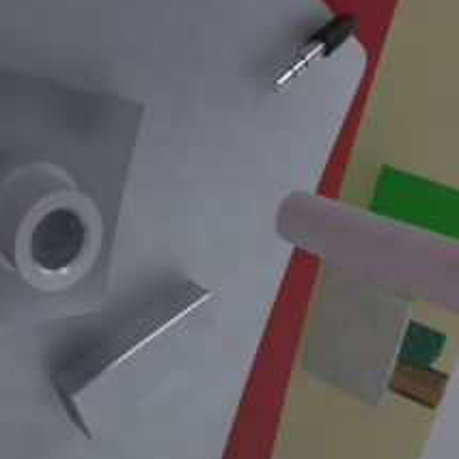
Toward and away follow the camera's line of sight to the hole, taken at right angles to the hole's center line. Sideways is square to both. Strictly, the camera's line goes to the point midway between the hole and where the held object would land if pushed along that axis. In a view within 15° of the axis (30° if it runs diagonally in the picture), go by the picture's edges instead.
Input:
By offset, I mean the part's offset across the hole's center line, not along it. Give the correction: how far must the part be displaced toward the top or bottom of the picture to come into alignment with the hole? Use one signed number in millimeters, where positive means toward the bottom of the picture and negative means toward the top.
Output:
+31.3 mm
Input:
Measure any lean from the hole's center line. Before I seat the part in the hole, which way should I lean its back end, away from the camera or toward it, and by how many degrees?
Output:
Away from the camera, by 17 degrees.
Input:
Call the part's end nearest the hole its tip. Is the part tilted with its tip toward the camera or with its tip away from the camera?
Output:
It's tilted 17° with its tip away from the camera.
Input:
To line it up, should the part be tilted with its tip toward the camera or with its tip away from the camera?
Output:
Tilt it 17° with its tip toward the camera.
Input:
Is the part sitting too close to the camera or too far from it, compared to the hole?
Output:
Too far
